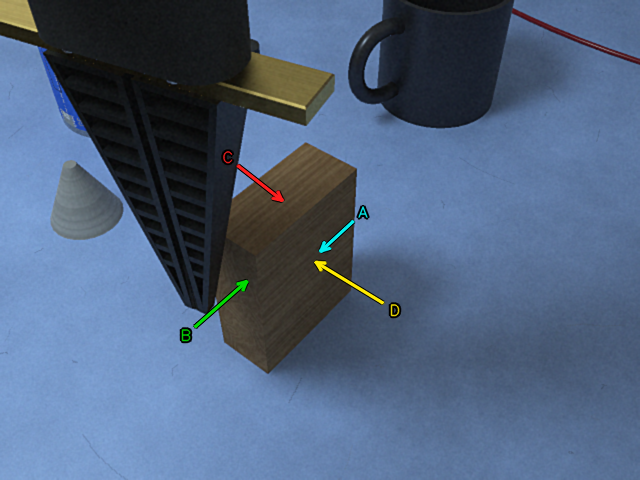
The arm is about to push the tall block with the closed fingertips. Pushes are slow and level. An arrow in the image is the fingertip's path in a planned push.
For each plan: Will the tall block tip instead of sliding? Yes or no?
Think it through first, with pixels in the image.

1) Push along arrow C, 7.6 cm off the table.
Center of mass: (286, 260)
Path: (238, 166) to (281, 200)
The push is 7.6 cm up, and the edge of the base is 1.5 cm past the center of mass.
Tipping takes table friction over about 0.2, and most tables have more.
Answer: Yes
